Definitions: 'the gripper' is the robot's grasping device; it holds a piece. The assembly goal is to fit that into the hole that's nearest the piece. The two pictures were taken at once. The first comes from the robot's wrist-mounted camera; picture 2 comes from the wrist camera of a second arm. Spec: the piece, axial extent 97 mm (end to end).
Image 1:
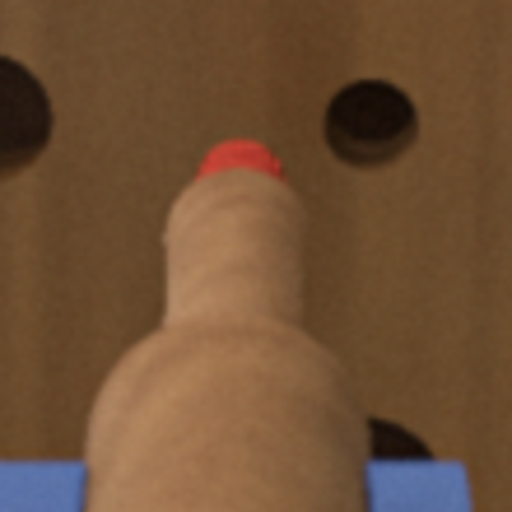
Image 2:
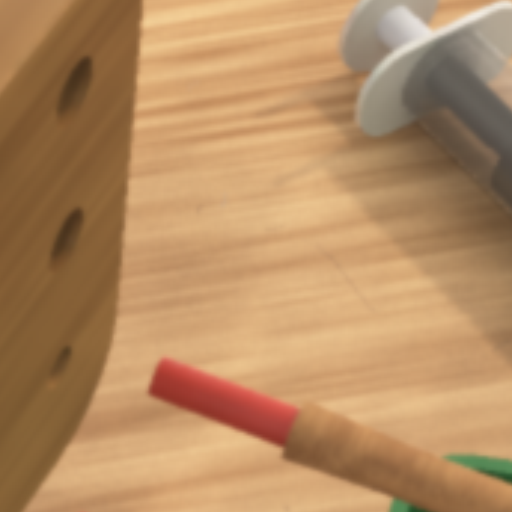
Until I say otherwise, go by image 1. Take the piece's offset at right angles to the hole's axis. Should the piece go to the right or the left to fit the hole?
It should go to the right.
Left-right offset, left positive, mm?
6.0 mm
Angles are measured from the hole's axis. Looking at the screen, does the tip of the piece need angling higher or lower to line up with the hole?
Higher
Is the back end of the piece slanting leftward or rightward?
It slants rightward.
